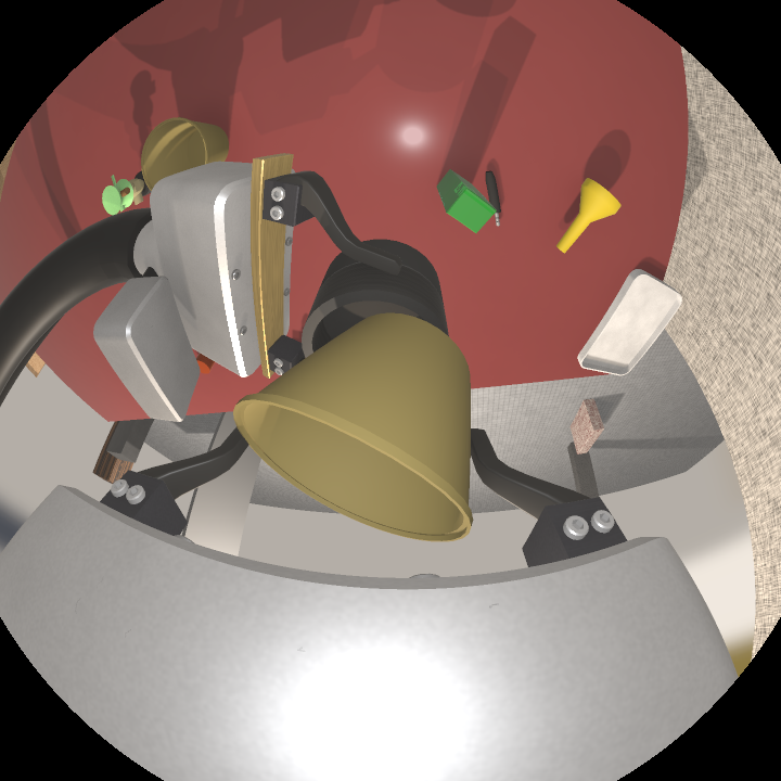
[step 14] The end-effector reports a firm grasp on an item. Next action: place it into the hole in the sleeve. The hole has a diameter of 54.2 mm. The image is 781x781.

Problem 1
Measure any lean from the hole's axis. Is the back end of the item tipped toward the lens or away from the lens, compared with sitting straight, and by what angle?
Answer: Toward the lens, 3°
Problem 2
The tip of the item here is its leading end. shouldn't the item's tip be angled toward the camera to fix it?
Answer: yes
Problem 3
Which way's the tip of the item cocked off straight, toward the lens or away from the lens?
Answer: Away
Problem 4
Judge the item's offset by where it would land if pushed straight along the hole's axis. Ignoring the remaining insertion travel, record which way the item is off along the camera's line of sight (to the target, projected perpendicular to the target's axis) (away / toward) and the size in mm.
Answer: Toward, 1.7 mm
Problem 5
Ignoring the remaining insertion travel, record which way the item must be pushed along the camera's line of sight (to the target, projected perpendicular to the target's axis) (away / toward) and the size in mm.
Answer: Away, 1.7 mm
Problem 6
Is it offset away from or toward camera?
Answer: Toward
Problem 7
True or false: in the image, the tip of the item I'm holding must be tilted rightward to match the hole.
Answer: False
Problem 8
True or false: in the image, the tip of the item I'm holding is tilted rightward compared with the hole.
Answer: True
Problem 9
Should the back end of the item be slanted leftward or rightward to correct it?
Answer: It should be slanted rightward.
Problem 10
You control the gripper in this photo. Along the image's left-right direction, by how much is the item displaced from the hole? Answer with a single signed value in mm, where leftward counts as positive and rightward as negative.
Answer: -12.8 mm
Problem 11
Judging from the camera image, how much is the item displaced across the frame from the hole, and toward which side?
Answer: 12.8 mm toward the right
